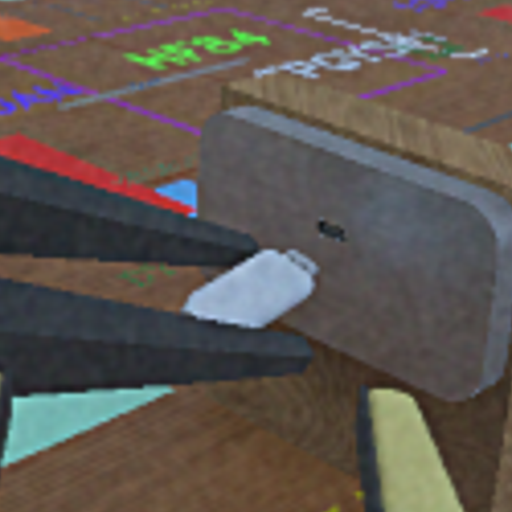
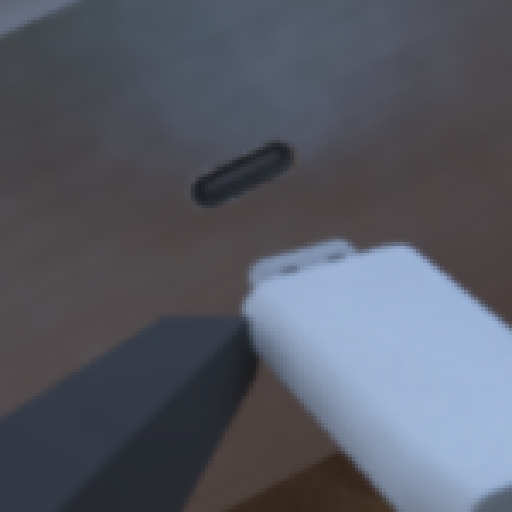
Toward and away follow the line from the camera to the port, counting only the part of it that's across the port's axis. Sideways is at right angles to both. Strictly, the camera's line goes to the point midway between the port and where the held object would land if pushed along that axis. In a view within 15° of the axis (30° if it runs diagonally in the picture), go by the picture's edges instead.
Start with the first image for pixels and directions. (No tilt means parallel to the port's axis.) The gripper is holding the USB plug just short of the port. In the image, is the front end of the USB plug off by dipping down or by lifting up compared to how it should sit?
up
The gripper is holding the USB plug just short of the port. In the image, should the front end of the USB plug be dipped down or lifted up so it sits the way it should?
down
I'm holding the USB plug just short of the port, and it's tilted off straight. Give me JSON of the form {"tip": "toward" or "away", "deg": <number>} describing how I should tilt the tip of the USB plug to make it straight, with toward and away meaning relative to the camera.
{"tip": "toward", "deg": 9.1}
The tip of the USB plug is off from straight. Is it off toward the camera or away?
away
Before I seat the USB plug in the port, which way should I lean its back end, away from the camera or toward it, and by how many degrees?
Away from the camera, by 9.1 degrees.
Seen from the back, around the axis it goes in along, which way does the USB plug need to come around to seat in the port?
Counterclockwise
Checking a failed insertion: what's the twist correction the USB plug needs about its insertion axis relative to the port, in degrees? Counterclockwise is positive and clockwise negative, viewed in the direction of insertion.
18.7°
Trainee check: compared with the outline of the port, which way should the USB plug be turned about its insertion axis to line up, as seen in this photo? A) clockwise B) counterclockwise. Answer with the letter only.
B
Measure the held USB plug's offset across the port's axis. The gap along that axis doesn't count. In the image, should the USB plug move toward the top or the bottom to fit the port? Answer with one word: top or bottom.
top
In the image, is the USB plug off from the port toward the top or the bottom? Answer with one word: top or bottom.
bottom
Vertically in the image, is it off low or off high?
Low
